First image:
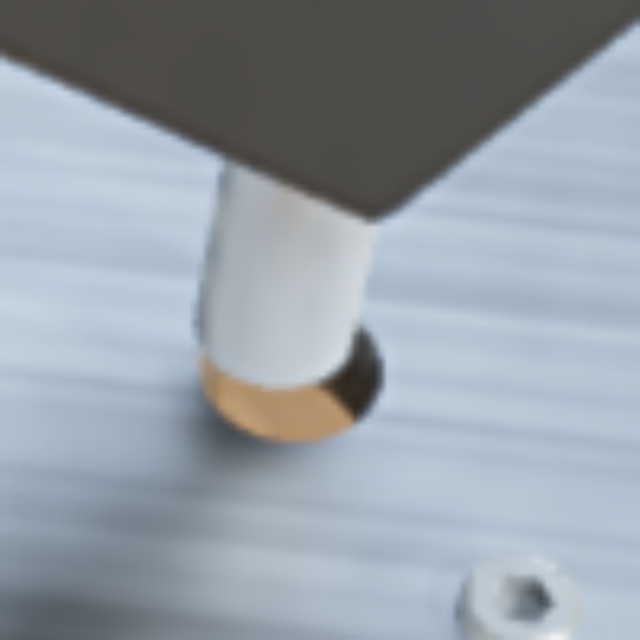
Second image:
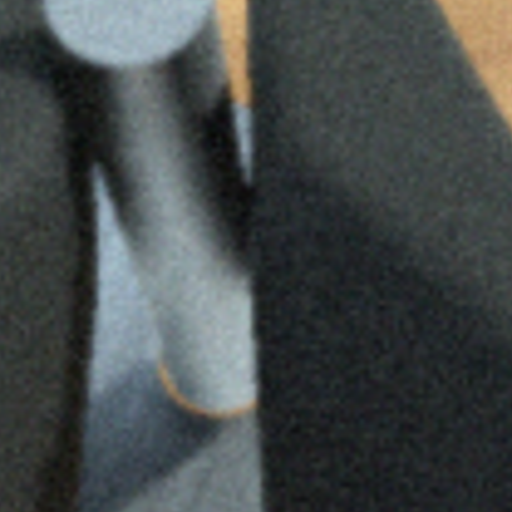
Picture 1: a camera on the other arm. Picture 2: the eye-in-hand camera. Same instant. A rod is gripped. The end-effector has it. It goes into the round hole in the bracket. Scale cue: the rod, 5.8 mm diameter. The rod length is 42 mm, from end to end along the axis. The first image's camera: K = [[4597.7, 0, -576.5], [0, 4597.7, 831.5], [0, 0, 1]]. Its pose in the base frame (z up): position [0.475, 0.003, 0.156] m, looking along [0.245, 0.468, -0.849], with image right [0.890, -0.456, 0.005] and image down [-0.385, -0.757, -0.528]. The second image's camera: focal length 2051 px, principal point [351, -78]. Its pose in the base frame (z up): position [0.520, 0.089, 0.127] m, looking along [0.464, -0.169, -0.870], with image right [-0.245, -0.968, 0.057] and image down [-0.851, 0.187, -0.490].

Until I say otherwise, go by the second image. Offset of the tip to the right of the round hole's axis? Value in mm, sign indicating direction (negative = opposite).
0
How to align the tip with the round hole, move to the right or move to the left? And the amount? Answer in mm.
0 mm
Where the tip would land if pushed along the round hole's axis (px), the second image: [220, 371]
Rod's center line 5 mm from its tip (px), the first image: [291, 233]
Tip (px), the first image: [272, 327]
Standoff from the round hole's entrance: 3 mm
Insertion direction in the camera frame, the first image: [-0.01, 0.53, 0.85]
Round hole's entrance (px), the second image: [221, 351]
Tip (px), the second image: [220, 356]
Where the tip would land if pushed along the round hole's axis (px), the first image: [261, 370]
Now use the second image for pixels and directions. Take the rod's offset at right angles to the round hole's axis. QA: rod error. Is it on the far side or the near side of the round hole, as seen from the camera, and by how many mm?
Near side, 1 mm
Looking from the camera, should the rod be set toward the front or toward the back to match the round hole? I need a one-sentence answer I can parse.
It should be set toward the back.
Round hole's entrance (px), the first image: [289, 365]
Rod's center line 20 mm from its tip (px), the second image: [185, 218]
